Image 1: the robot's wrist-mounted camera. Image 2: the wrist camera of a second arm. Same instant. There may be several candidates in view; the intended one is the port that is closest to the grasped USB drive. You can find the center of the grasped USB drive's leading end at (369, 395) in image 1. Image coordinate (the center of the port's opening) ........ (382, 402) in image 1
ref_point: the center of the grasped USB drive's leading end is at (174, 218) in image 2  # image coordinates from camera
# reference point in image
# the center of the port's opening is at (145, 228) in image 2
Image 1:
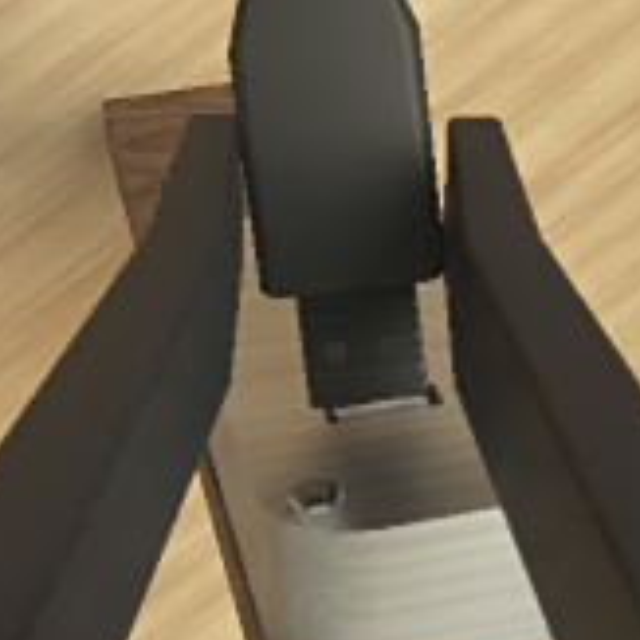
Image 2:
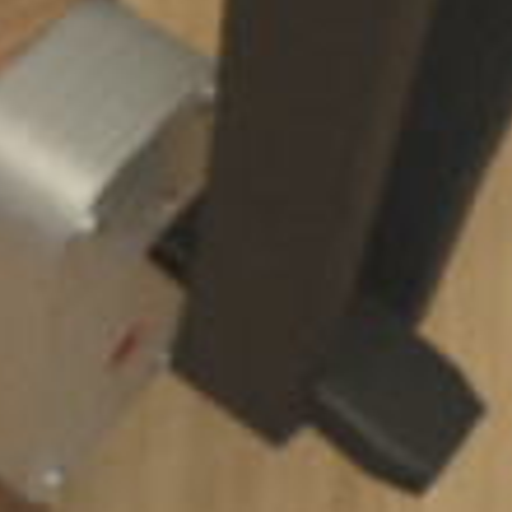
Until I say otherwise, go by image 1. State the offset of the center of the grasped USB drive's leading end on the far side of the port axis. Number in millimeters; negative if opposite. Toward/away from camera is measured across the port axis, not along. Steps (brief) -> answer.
Image 1: leading end at (369, 395), port at (382, 402)
Image 2: leading end at (174, 218), port at (145, 228)
Let g be the gap along the axis, d the offset away from image 1's camera, and s the offset to the right in image 1
s ≈ -1.2 mm
In image 1 it looks 0.8 mm out along the axis: 0.85 g + 0.52 d = 0.8
In image 2 it looks -2.8 mm across the axis (down is positive): 0.68 d + 0.74 s = -2.8
Solving: g = 2.7 mm, d = -2.8 mm
So: -2.8
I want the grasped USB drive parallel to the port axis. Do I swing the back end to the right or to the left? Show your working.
Leading end at (369, 395)
30 mm back along its center line: (332, 104)
If it were straight, that would be at (350, 123)
The difference has a component of 17.5 px to the left
At about 10.39 px/mm, that's 17.5 / 10.39 = 1.7 mm
Its back end leans asin(1.7 / 30) = 3° that way, so its leading end points to the right
So: right
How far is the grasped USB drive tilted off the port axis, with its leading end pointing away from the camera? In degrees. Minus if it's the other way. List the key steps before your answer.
If it were straight, the grasped USB drive would be seen about 59° from end-on
It's seen about 72° from end-on
Its back end leans 72 - 59 = 13° further from the camera, so its leading end points nearer to the camera
So: -13
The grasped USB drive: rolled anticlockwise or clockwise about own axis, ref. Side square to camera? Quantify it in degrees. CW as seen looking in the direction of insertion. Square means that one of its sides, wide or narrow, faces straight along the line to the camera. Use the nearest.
clockwise, 3°
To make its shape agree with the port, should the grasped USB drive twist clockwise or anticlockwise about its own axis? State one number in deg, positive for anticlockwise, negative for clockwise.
+13
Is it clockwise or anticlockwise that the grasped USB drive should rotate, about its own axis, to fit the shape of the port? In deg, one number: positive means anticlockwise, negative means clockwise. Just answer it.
+13
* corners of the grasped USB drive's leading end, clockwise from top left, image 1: (311, 395), (428, 382), (429, 396), (309, 409)
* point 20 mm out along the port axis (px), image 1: (370, 229)
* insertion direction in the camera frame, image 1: [0.06, 0.91, 0.42]
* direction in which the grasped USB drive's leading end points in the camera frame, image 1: [0.12, 0.97, 0.20]
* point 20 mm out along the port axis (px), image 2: (282, 319)
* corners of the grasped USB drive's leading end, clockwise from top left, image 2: (207, 181), (191, 202), (140, 256), (156, 235)
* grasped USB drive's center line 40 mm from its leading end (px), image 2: (436, 439)
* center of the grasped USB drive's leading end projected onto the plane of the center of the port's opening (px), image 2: (156, 206)
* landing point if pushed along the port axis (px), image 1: (371, 418)
